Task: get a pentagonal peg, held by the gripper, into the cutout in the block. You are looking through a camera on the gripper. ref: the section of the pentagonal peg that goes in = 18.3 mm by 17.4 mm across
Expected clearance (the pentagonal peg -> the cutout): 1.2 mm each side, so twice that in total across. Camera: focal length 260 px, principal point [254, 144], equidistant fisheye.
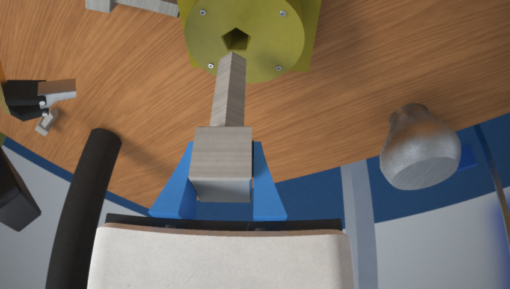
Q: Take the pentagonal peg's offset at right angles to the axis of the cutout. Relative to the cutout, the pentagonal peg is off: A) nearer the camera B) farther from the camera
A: B

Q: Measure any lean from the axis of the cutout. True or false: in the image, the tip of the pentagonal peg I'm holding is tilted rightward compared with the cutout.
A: False

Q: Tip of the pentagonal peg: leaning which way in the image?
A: Left

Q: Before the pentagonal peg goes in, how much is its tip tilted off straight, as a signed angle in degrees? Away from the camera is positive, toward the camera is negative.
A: +2°
